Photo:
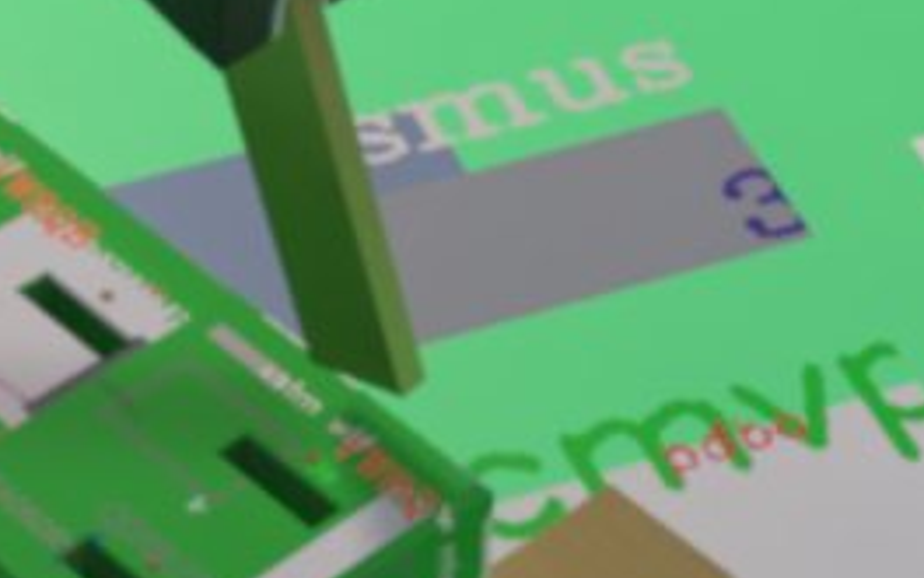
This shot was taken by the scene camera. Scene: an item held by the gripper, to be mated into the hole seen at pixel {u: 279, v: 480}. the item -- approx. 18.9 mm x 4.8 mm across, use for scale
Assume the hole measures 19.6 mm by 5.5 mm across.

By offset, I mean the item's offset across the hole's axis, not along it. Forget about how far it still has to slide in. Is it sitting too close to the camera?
No
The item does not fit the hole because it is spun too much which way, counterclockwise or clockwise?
counterclockwise
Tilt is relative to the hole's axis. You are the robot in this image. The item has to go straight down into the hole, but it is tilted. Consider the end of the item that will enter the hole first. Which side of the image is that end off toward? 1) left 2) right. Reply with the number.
2
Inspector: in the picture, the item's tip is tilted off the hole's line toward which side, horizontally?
Right
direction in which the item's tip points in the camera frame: [0.23, 0.71, 0.67]
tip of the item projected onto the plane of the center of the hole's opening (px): (367,414)
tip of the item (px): (368,372)
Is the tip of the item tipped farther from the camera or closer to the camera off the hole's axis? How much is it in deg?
10° closer
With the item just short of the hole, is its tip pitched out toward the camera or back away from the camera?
Out toward the camera
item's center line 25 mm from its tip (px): (324,223)
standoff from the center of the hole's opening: 8.4 mm
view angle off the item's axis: 57°
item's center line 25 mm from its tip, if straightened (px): (369,238)
